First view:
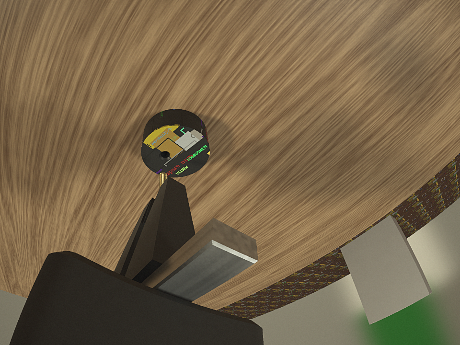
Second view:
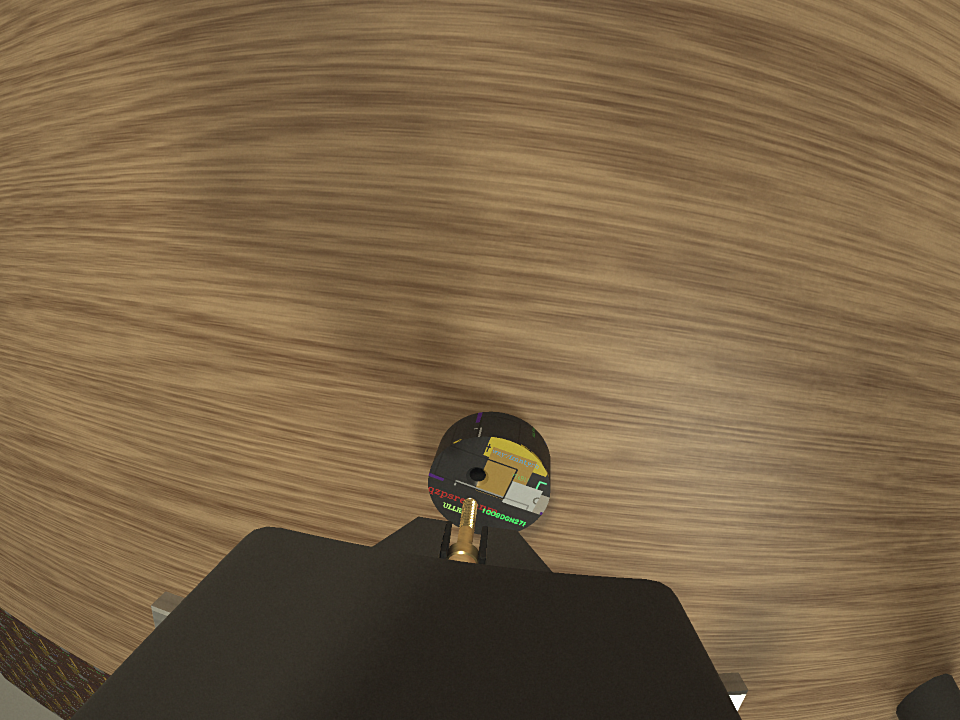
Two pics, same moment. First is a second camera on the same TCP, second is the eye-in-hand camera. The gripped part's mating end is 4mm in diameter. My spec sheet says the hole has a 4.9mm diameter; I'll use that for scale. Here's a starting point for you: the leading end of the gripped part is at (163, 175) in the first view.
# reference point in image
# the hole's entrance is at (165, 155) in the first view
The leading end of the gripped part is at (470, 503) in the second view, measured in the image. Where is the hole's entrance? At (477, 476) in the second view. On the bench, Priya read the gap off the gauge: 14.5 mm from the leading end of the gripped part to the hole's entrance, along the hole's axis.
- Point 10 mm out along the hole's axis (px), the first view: (165, 168)
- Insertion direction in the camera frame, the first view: [-0.17, -0.72, 0.68]
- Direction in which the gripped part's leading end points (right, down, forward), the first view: [-0.20, -0.68, 0.70]
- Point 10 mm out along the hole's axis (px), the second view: (473, 496)
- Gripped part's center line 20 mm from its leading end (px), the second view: (463, 552)
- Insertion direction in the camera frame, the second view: [0.12, -0.37, 0.92]
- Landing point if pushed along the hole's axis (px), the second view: (476, 474)
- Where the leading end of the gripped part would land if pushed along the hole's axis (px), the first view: (163, 155)

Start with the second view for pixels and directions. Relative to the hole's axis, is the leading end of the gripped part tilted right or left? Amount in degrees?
Left, 3°

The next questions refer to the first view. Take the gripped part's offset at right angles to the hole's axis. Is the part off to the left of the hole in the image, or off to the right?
It's off to the left.

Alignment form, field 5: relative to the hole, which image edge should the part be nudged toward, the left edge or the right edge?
Right edge

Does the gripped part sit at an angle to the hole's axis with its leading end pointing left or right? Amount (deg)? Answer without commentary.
Left, 1°
